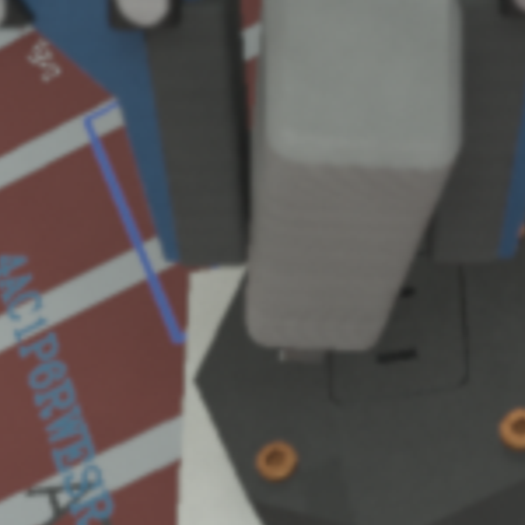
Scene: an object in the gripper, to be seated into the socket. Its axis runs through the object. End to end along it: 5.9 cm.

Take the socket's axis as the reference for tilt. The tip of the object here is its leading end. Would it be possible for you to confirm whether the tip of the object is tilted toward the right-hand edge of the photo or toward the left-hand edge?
It is tilted toward the left-hand edge.
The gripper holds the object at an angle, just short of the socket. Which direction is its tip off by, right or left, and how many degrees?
Left, 15 degrees
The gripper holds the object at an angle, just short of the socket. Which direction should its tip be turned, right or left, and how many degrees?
Right, 15 degrees
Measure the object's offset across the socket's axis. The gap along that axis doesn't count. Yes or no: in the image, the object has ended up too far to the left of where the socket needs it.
Yes
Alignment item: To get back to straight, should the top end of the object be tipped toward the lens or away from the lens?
The top end should be tipped 19° away from the lens.
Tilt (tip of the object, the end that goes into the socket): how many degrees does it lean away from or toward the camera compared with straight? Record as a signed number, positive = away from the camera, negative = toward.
19°
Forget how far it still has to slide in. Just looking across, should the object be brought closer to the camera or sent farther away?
farther away
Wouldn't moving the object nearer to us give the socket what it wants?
No
